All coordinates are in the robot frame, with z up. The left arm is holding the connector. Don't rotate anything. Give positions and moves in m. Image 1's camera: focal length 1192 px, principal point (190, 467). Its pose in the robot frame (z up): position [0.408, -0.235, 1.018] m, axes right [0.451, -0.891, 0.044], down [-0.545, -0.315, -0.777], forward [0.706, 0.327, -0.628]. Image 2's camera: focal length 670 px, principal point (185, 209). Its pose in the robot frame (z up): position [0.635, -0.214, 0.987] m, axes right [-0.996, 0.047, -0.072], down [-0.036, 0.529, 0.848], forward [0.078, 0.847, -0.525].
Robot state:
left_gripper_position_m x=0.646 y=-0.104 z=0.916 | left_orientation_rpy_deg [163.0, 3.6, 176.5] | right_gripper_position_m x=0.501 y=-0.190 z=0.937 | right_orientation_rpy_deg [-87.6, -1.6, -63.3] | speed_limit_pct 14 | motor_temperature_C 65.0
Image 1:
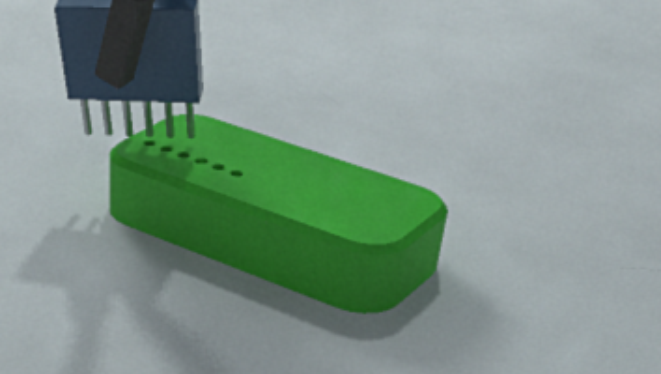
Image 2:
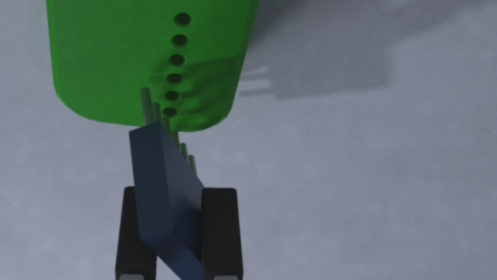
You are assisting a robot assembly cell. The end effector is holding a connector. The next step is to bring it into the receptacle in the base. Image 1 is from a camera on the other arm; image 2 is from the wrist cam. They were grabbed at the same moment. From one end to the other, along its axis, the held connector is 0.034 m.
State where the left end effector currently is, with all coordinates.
x=0.646 y=-0.104 z=0.916
